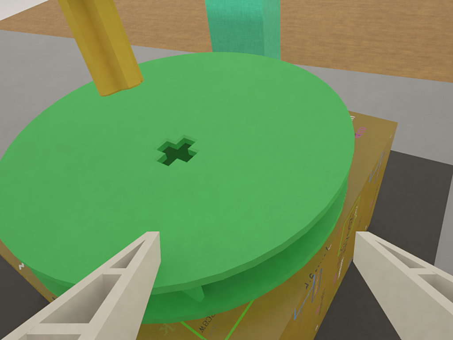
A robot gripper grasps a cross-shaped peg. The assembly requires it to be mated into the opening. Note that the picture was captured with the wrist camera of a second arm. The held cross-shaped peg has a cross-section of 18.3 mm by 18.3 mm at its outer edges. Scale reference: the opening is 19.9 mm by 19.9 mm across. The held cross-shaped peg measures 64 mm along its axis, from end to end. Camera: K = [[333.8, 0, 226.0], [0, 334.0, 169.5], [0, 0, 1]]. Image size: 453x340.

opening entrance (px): (176, 149)
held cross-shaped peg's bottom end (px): (123, 89)
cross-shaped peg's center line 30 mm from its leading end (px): (91, 11)
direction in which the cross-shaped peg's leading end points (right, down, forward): [0.28, 0.88, 0.39]
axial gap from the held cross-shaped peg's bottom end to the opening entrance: 35 mm
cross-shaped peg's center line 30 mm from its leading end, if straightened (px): (95, 12)
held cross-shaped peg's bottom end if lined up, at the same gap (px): (157, 84)
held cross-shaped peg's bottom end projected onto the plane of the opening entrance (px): (146, 153)
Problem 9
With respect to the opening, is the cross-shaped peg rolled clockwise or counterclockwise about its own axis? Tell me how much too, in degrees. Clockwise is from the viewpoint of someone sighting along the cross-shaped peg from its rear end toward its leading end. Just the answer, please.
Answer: 0 degrees
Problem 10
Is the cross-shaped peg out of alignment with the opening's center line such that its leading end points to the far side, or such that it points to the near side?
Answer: near side
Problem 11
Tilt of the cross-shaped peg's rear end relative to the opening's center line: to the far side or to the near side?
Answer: far side
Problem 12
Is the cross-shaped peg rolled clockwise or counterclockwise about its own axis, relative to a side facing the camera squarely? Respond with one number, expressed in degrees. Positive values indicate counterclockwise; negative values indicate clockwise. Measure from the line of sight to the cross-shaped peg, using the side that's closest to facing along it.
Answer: 32
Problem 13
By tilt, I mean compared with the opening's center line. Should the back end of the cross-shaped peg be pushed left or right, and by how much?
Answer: Right, 3°
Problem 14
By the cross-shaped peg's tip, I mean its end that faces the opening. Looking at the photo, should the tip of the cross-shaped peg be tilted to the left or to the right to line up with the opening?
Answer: To the left.
